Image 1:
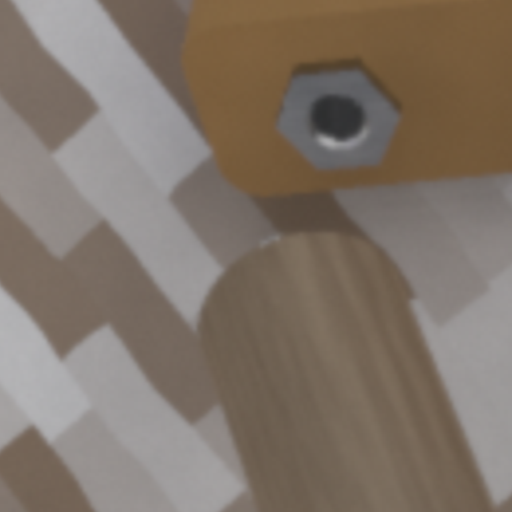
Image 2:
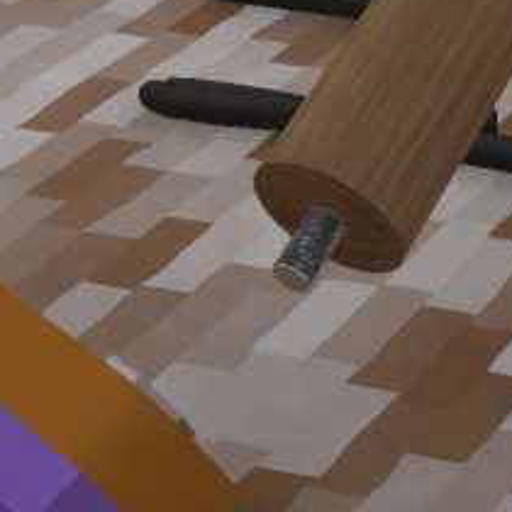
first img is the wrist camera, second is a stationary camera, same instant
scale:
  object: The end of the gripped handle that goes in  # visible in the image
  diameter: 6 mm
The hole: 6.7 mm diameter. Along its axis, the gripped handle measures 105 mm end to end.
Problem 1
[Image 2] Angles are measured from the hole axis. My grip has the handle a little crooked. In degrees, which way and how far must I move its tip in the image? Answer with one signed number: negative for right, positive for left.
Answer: 10.4°

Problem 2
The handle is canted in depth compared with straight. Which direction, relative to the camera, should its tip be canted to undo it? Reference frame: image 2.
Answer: Away from the camera

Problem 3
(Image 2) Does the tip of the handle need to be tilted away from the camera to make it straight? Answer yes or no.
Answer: yes

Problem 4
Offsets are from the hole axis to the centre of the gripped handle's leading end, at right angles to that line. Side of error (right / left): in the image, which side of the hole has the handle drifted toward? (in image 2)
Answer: Right

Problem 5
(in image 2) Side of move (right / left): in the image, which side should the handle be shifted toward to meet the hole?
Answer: Left

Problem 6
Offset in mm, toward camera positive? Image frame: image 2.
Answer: 5 mm

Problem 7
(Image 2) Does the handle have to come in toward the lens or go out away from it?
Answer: out
